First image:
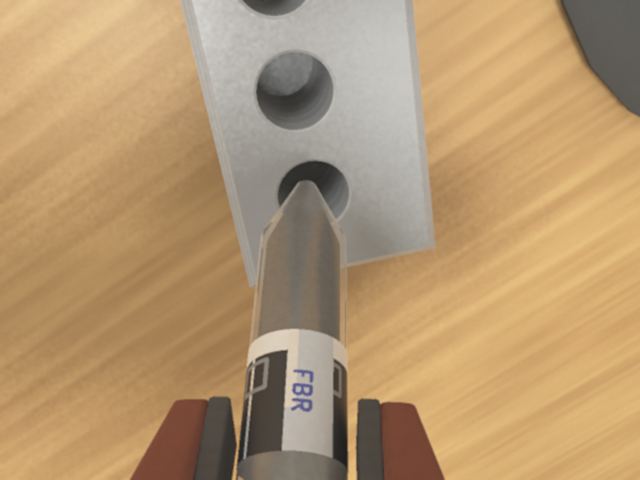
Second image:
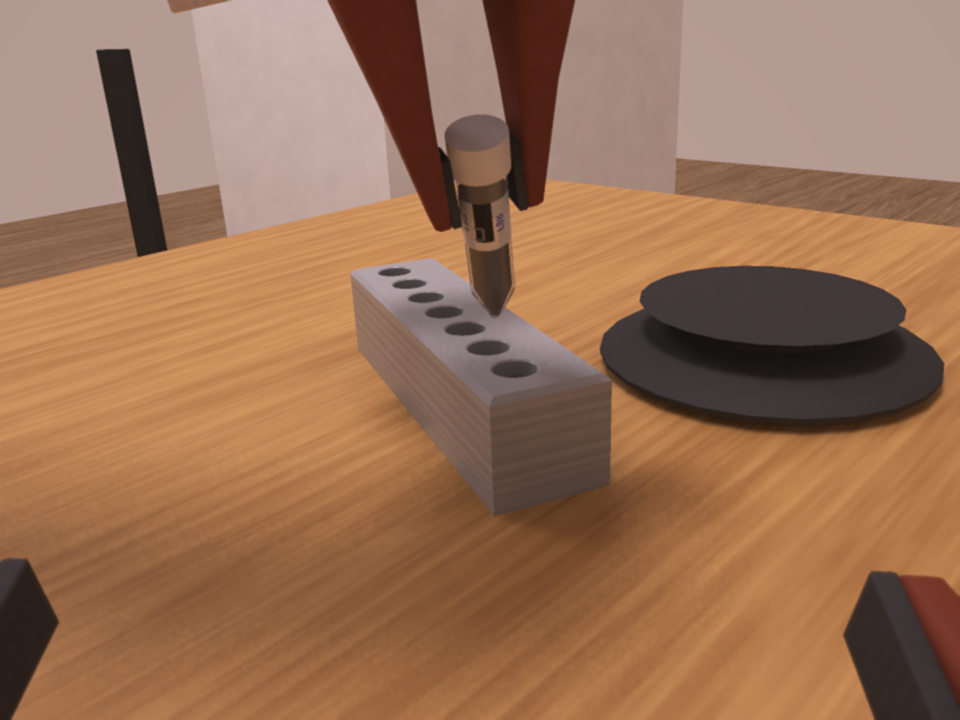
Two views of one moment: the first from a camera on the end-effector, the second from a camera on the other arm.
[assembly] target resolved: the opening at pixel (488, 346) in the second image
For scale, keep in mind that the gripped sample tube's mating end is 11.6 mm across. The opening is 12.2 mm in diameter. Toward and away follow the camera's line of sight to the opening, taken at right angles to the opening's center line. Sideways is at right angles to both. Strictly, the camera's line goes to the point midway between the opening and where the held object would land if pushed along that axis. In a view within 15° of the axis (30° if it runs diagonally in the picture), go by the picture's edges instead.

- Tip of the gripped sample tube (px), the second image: (496, 314)
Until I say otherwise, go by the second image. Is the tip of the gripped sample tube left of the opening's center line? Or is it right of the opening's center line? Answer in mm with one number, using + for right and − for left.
2.5
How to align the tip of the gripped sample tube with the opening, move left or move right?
Left
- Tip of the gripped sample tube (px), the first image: (306, 187)
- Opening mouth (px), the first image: (295, 92)
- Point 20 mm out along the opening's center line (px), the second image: (485, 278)
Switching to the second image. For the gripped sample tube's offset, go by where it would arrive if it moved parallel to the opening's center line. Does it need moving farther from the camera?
Yes.
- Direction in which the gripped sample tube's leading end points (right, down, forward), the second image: [0.09, 0.65, 0.75]
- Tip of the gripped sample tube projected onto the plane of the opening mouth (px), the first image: (295, 159)
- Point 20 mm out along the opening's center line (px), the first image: (313, 126)
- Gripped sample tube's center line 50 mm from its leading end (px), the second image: (479, 157)
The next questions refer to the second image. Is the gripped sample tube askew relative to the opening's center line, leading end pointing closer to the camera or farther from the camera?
Farther
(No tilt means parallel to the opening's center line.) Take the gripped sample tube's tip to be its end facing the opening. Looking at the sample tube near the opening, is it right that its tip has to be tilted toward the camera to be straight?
Yes
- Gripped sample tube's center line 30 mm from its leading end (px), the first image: (297, 373)
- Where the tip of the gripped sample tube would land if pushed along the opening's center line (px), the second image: (497, 360)
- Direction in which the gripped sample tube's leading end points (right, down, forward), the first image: [0.02, -0.77, 0.64]
